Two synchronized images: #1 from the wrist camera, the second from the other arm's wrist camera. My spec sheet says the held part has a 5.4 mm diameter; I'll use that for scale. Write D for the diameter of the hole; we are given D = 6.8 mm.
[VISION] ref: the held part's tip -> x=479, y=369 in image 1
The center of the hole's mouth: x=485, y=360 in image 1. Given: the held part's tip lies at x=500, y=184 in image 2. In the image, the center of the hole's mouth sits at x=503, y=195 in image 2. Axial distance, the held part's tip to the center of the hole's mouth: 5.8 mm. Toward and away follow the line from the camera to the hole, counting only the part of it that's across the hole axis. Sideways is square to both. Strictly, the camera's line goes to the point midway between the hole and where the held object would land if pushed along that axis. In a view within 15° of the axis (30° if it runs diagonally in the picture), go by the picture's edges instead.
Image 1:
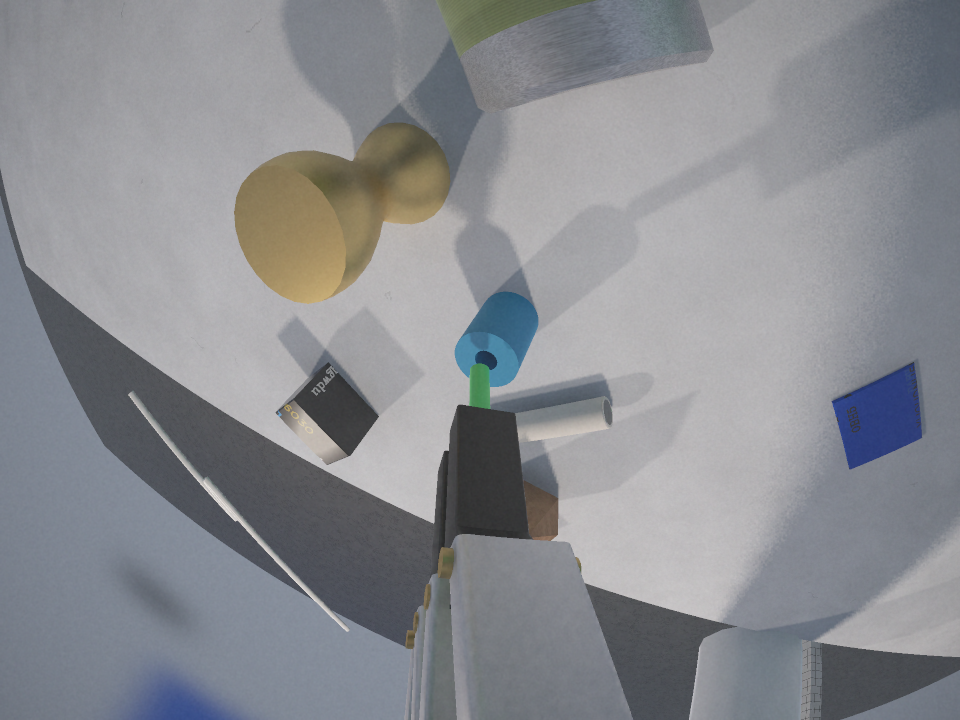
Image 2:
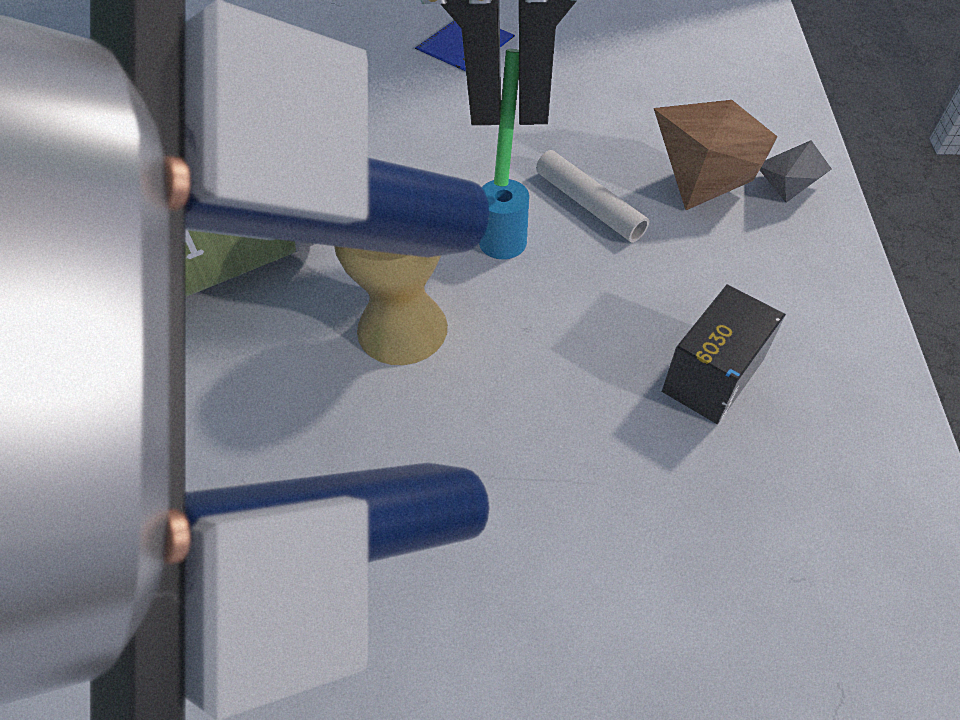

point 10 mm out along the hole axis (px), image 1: x=473, y=381
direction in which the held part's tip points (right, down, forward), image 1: [0.01, -0.70, 0.71]
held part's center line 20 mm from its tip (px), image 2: x=506, y=129
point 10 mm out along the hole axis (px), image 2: x=504, y=174
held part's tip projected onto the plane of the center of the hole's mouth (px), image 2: x=500, y=195
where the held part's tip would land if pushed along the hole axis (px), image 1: x=486, y=357
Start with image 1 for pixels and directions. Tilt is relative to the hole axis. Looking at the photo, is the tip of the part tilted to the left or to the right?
To the left.
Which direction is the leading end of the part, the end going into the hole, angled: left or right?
left
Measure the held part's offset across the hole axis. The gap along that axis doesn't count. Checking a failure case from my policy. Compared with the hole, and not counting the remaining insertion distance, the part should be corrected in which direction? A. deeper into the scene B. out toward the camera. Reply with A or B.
A
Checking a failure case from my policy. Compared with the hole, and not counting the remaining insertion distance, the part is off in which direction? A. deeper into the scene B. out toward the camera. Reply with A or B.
B
